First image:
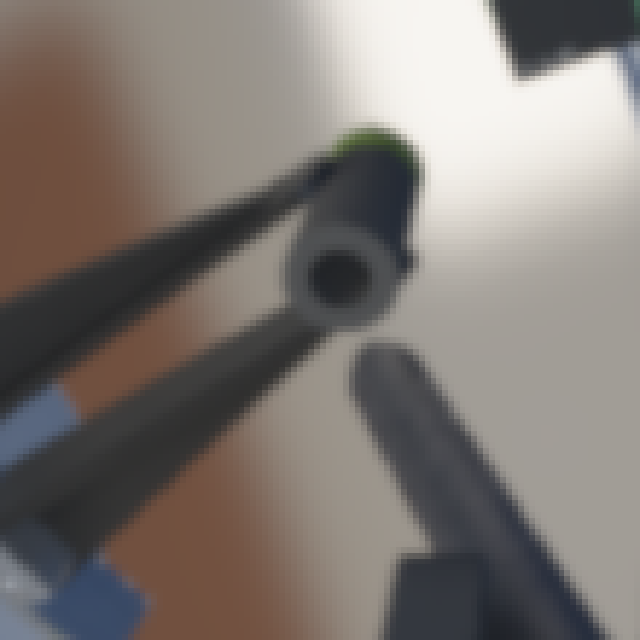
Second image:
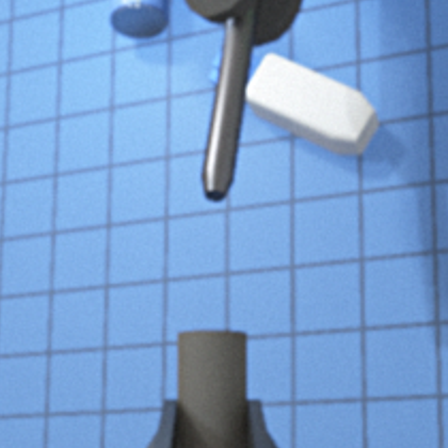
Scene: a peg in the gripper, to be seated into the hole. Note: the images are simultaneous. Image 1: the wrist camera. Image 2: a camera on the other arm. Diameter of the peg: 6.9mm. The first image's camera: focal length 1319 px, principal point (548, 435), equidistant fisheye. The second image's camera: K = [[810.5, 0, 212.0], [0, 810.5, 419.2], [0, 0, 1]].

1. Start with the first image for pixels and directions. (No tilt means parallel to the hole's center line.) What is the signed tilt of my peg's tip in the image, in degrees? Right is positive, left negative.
-17°

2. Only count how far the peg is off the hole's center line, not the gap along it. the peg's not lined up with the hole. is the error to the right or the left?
to the right

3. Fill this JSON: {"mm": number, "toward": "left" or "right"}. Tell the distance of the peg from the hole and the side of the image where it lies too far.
{"mm": 6, "toward": "right"}

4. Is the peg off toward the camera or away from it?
toward

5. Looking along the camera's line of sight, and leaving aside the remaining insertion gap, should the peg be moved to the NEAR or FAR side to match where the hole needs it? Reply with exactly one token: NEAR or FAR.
FAR

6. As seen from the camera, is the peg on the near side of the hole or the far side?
near

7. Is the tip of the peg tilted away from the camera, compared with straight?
Yes

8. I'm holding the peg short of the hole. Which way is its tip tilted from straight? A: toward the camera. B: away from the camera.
B
